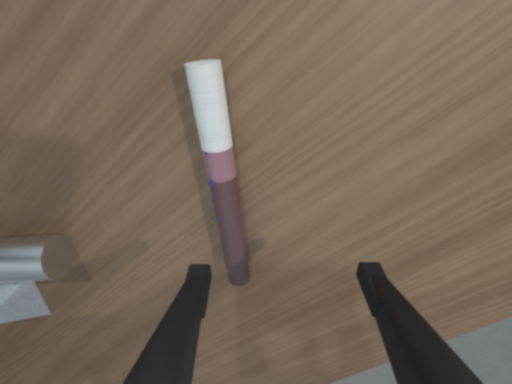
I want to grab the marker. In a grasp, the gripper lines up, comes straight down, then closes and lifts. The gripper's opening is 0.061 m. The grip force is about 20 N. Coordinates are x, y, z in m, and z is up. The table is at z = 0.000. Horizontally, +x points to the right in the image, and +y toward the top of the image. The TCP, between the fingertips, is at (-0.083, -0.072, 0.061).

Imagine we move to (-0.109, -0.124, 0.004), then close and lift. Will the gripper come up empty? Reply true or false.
false

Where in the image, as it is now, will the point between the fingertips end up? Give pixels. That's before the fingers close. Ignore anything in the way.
(236, 256)

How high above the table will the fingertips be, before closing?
0.004 m
